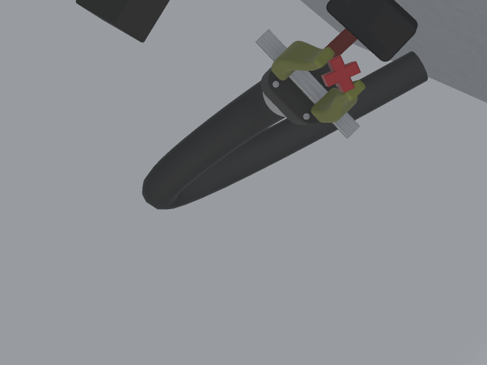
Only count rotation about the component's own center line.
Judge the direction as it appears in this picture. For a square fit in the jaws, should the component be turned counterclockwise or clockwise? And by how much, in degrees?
counterclockwise, 19 deg
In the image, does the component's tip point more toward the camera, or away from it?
toward
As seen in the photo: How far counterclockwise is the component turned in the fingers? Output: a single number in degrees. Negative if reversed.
-19
